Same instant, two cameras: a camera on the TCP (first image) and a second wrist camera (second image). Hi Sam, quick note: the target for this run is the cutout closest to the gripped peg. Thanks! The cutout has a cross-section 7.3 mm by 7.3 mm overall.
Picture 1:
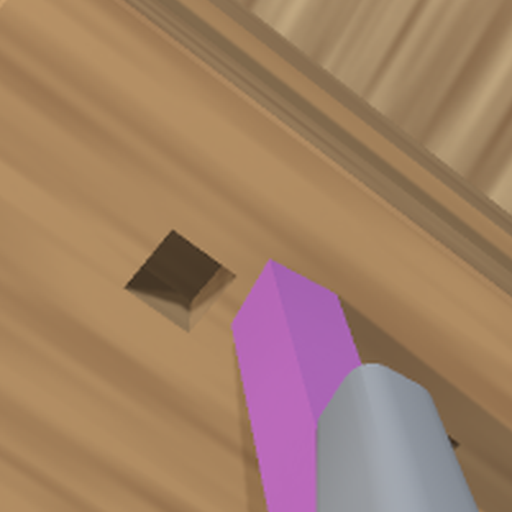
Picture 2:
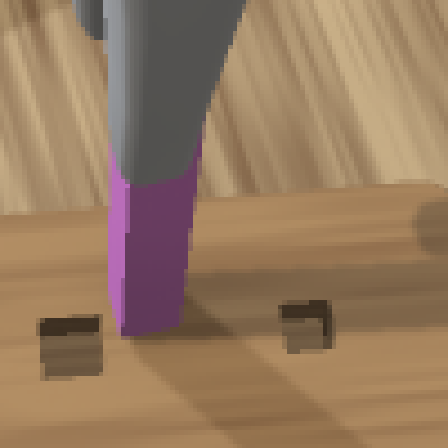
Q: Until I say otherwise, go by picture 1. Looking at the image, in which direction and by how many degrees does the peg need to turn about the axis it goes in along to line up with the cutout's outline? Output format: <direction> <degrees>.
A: clockwise 8
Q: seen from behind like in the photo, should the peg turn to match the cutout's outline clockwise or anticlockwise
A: clockwise
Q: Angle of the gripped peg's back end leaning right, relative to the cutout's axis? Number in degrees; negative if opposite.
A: 5
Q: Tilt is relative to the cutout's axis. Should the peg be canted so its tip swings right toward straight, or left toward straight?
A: Right
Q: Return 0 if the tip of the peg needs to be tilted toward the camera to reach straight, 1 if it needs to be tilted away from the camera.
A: 0
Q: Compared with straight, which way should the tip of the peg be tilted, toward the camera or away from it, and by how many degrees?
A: Toward the camera, 7°
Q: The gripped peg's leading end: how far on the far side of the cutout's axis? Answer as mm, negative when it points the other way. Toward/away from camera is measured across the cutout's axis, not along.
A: 2
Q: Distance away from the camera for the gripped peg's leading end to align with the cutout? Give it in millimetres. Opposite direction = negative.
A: -2
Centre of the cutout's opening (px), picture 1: (180,282)
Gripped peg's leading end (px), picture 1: (283,309)
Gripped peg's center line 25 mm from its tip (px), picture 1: (312,412)
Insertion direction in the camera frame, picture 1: [-0.04, -0.52, 0.85]
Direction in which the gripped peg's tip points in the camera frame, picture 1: [-0.13, -0.42, 0.90]
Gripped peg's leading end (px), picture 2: (142,306)
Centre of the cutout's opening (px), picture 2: (71,346)
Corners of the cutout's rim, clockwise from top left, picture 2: (37,319), (99,314), (105,374), (42,380)
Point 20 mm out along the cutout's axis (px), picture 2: (72,289)
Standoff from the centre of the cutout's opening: 1 mm
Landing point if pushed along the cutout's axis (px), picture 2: (142,308)
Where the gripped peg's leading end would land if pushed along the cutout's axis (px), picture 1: (283,305)
